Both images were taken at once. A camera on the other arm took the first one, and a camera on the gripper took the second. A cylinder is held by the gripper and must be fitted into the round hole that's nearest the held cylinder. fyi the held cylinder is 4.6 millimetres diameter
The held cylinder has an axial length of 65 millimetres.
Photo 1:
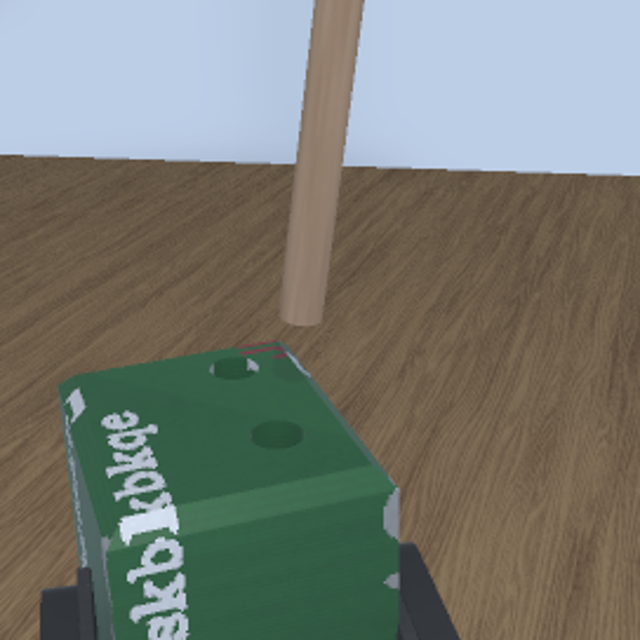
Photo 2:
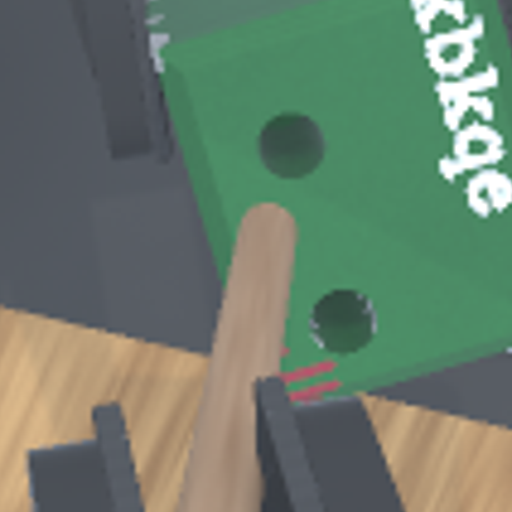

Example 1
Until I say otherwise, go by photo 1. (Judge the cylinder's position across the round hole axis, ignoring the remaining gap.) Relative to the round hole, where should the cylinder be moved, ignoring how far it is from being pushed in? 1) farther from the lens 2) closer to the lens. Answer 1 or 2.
2

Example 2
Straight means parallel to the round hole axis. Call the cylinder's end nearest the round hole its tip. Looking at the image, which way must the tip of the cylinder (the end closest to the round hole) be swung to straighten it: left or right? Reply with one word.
right

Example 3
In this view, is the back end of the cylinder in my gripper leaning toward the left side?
No

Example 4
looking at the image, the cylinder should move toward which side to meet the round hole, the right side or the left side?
the left side

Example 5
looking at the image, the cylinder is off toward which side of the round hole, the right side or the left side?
the right side

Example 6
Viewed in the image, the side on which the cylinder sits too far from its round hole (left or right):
Right
